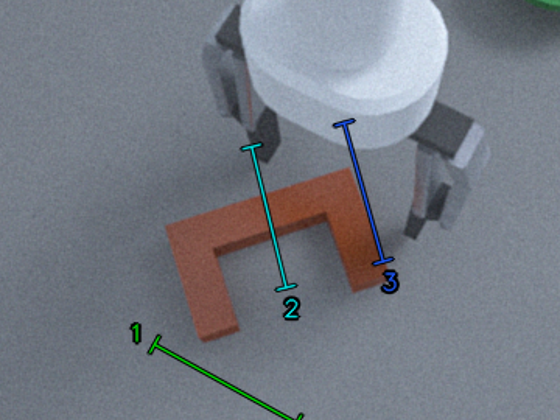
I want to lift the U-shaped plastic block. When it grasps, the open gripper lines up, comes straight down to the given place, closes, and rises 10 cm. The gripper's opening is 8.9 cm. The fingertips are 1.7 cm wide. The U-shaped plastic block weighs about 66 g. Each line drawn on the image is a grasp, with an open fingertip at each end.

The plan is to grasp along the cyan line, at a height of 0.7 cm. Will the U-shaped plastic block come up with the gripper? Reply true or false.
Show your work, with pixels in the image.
Open fingertips: [251, 146] and [286, 287]
Way in: clear.
The fingers overlap it by 1.0 cm from their tips.
Width at the pads: 2.2 cm
Once gripped, the pads press on it head-on.
Weight: about 66 g
Center of mass: [273, 242], 1.6 cm horizontally from the middle of where it's gripped
The pads can hold that.
Answer: true
